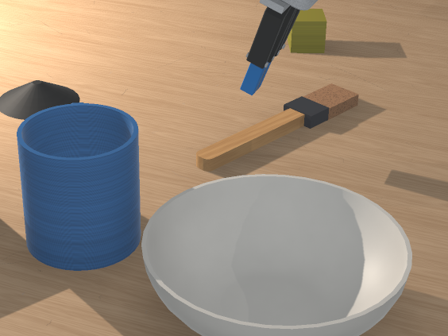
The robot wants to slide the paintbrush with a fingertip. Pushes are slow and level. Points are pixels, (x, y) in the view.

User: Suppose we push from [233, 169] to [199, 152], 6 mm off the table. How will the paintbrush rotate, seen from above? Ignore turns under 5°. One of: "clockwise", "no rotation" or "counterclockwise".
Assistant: clockwise
